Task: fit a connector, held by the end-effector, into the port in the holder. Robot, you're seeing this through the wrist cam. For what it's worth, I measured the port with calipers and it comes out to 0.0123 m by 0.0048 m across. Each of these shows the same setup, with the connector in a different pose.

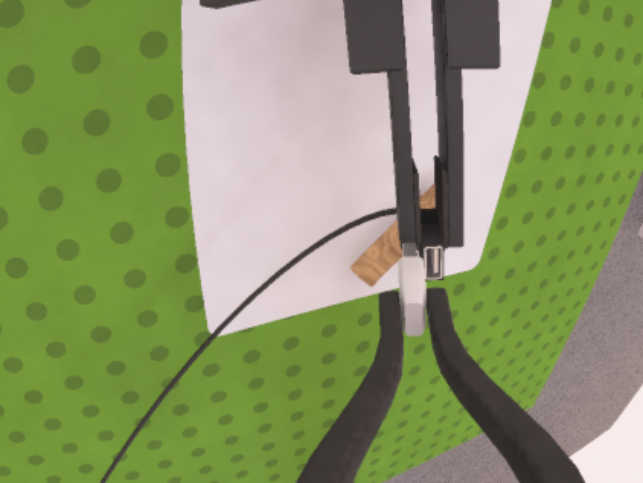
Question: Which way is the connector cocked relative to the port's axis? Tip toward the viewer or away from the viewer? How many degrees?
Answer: away, 1.6°
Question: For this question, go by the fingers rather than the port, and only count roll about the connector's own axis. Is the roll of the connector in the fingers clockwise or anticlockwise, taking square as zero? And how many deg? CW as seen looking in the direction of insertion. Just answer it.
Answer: 0.0°
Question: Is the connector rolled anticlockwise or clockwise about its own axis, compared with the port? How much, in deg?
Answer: 0.0°
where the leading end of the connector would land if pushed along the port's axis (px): [409, 255]

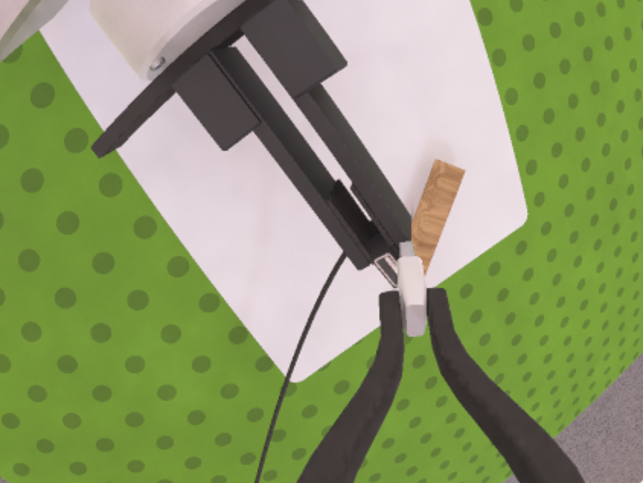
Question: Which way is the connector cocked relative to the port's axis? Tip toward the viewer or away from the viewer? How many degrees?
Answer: 0.0°
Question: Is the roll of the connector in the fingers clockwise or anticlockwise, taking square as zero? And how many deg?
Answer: 0.0°
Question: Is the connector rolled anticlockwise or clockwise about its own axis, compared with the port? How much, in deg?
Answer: clockwise, 28.4°
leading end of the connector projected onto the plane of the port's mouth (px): [406, 256]

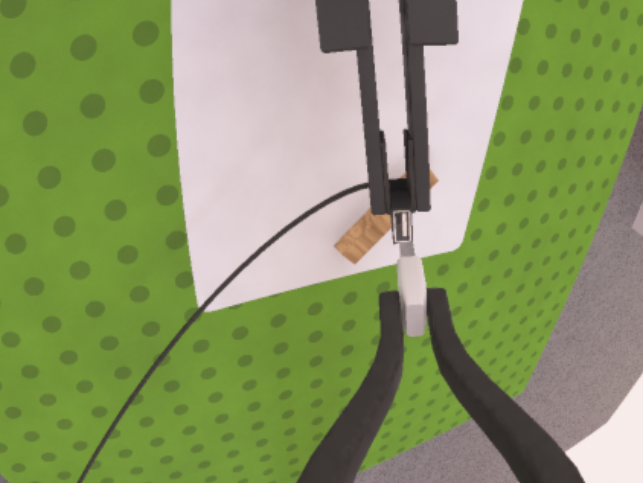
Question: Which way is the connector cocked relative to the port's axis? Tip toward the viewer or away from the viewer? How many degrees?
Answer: 0.0°
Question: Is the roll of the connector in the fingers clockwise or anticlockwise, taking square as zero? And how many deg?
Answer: 0.0°
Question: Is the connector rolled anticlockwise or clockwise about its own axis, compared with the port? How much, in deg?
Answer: 0.0°
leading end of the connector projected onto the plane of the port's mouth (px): [402, 226]

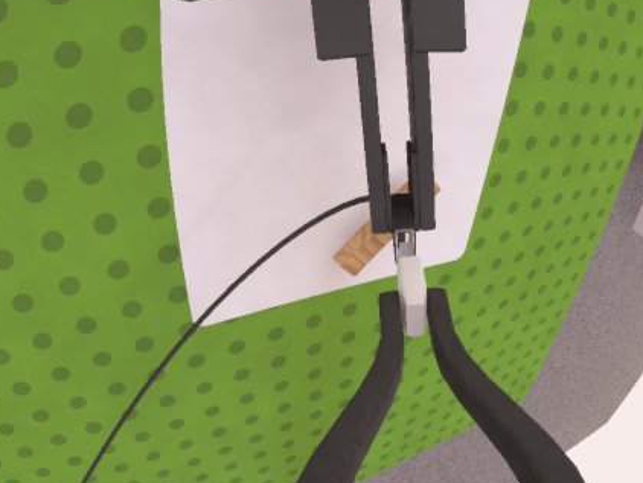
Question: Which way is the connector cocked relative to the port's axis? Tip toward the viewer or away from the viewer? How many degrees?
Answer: 0.0°
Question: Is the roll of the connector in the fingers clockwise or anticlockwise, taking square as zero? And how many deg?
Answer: 0.0°
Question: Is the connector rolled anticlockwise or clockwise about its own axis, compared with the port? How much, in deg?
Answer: 0.0°
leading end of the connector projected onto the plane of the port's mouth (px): [405, 246]

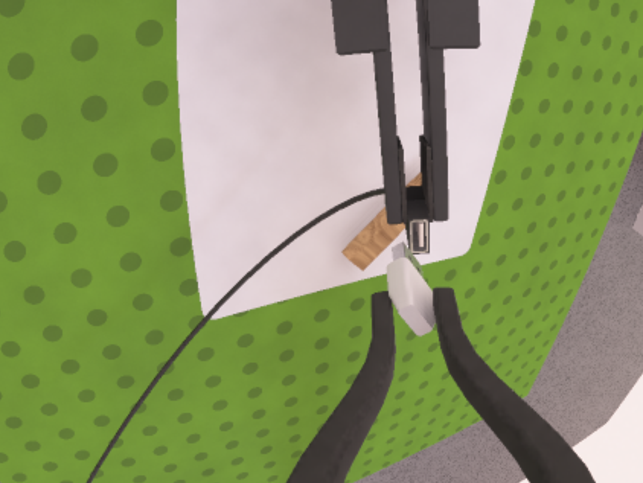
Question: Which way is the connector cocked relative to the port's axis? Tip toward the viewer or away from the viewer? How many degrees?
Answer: 0.0°
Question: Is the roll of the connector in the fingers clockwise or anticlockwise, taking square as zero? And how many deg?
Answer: anticlockwise, 28.5°
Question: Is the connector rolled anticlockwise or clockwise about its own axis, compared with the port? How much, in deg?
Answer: anticlockwise, 28.5°
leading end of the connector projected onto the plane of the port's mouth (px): [404, 237]

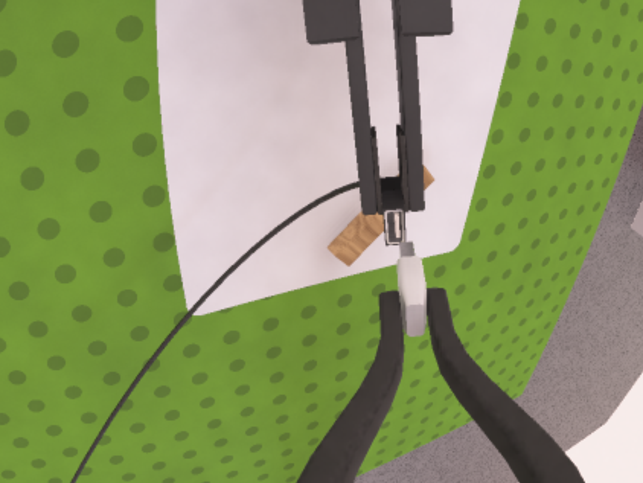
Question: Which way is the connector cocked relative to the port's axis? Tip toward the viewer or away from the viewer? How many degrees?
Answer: toward, 0.1°
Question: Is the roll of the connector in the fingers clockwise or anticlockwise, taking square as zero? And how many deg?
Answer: 0.0°
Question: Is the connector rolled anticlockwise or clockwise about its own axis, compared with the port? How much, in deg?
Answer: 0.0°
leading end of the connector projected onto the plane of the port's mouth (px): [403, 237]

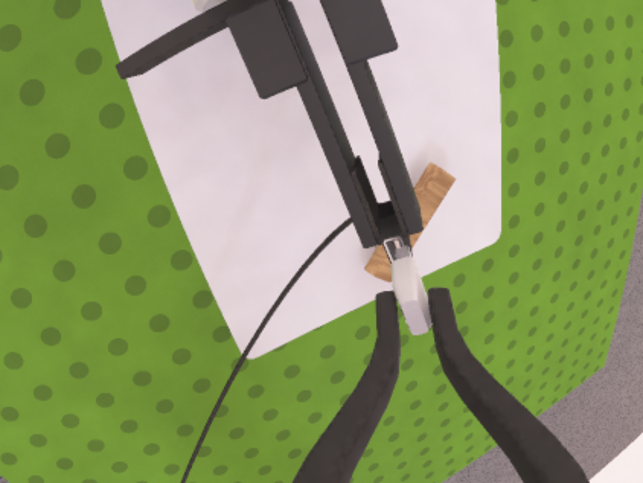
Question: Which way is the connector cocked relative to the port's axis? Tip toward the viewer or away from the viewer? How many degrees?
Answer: away, 5.6°
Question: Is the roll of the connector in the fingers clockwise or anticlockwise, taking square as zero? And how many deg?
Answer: anticlockwise, 14.8°
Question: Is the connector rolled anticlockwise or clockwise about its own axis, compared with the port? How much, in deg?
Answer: clockwise, 0.3°
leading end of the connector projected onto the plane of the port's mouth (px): [405, 254]

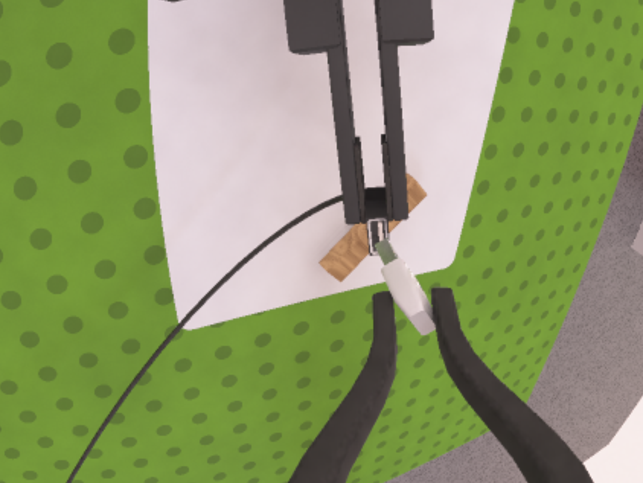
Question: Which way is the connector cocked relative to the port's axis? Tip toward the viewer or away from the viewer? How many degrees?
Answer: toward, 13.1°
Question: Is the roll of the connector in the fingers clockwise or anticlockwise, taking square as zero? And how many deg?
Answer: anticlockwise, 21.4°
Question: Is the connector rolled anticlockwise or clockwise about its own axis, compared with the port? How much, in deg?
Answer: anticlockwise, 23.3°
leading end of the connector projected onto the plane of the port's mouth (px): [386, 236]
